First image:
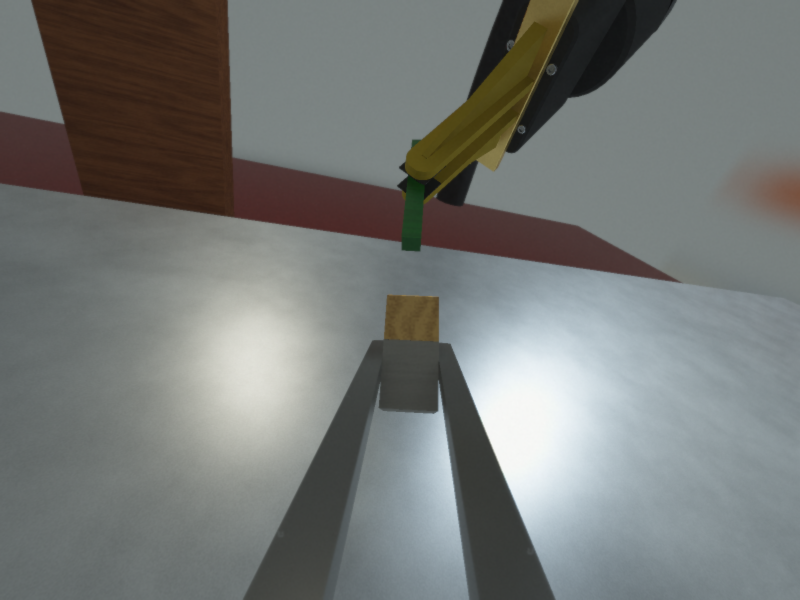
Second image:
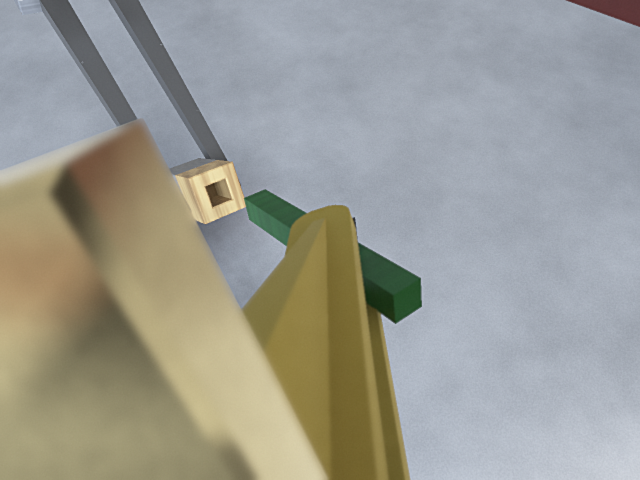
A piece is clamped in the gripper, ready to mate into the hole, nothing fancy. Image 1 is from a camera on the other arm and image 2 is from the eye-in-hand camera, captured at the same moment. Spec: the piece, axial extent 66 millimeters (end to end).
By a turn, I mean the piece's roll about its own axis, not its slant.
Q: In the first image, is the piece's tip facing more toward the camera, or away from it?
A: Toward

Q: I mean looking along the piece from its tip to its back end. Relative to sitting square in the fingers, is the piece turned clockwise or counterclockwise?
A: Counterclockwise
